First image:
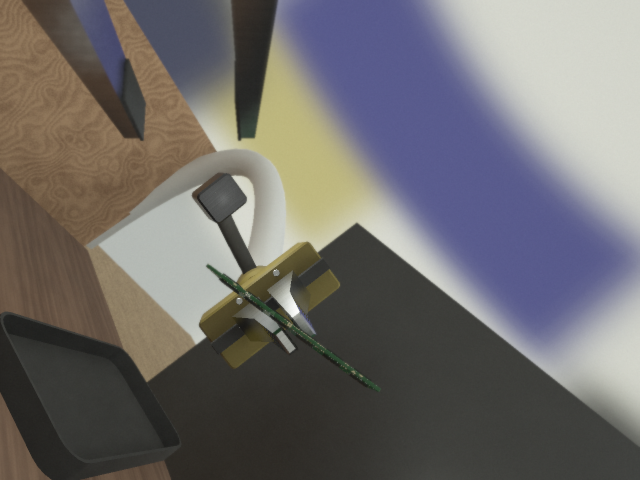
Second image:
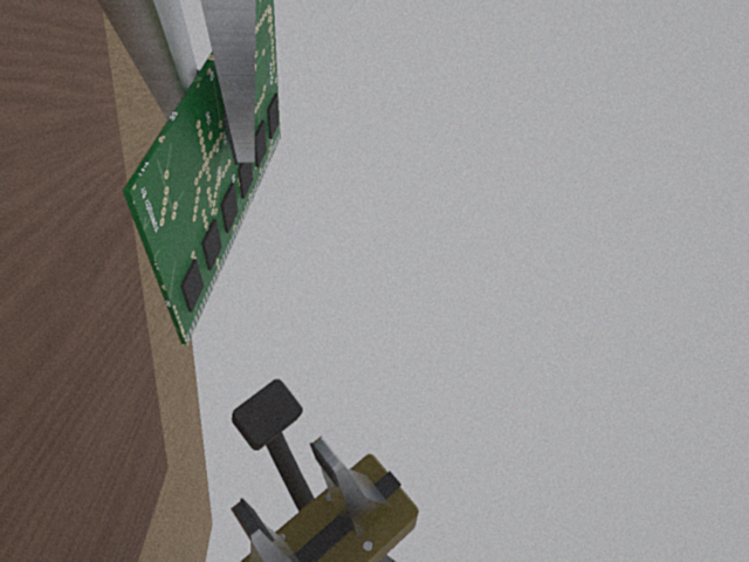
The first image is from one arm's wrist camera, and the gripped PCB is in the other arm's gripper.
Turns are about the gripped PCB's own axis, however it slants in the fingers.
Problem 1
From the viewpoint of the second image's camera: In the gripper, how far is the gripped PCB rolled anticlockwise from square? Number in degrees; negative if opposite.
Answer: -17
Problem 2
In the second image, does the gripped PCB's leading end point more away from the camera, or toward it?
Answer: Away
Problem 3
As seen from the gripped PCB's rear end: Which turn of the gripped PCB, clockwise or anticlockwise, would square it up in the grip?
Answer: Anticlockwise
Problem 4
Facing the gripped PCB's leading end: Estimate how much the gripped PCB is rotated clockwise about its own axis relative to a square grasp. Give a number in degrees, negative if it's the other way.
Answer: -17
